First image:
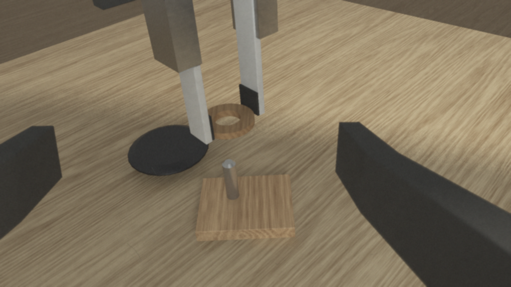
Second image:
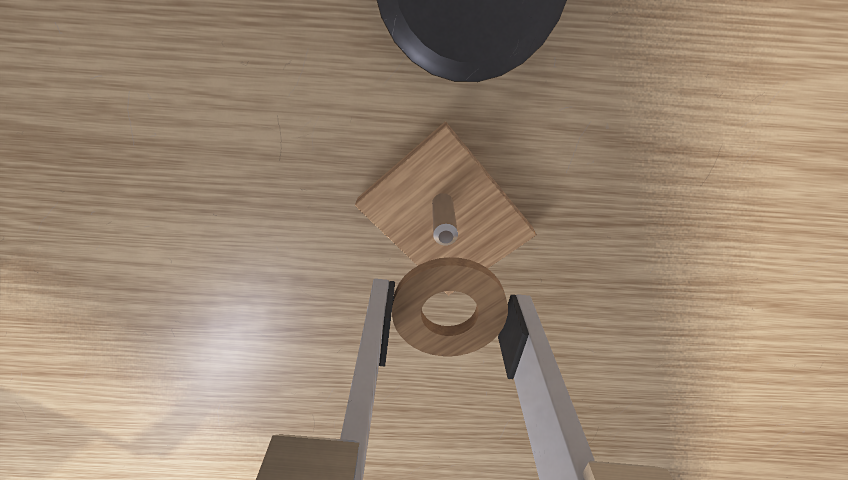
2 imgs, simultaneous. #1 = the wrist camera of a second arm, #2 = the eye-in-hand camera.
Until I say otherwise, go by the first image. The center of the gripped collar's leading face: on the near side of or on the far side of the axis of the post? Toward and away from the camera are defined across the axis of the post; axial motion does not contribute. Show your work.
The first image: leading end at (227, 123), post at (228, 161)
The second image: leading end at (448, 304), post at (445, 237)
Let g be the gap along the axis, d the offset away from the first image's camera, and s the offset to the right in the first image
s ≈ 3.0 mm
In the first image it looks 24.8 mm out along the axis: 0.77 g + 0.63 d = 24.8
In the second image it looks 21.4 mm out along the axis: 0.48 g - 0.59 d + 0.65 s = 21.4
Solving: g = 35.5 mm, d = -4.1 mm
So: Near side
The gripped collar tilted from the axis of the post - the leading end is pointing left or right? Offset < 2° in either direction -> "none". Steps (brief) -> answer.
Leading end at (227, 123)
10 mm back along its center line: (226, 110)
If it were straight, that would be at (226, 110)
The difference has a component of 0.1 px right
At about 1.56 px/mm, that's 0.1 / 1.56 = 0.1 mm
Its tail end leans asin(0.1 / 10) = 1° that way, so its leading end points left
So: none
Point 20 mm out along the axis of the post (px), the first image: (225, 139)
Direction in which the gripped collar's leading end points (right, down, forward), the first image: [0.06, 0.80, 0.60]
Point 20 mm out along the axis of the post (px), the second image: (448, 264)
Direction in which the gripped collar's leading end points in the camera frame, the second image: [-0.01, -0.48, 0.88]
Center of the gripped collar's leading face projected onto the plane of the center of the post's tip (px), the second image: (444, 248)
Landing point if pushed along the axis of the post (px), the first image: (233, 164)
